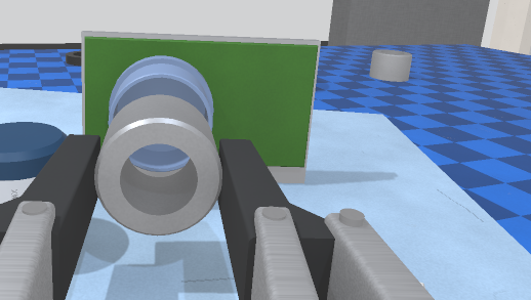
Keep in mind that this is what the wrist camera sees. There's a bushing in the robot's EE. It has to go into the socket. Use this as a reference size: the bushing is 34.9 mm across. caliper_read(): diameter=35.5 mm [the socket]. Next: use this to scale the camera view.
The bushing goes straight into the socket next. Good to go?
Yes. It's lined up and straight, so guide it straight in.
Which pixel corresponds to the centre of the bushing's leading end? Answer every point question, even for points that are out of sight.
(159, 147)
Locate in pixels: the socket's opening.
(160, 124)
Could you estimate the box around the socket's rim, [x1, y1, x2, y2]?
[112, 77, 208, 168]
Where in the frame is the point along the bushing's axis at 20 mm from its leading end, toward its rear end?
(159, 173)
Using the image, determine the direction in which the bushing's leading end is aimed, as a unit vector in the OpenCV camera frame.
[-0.05, -0.25, 0.97]
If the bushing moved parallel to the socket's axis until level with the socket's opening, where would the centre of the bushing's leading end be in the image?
(160, 124)
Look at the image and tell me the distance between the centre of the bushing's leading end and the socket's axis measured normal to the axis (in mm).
0.1 mm
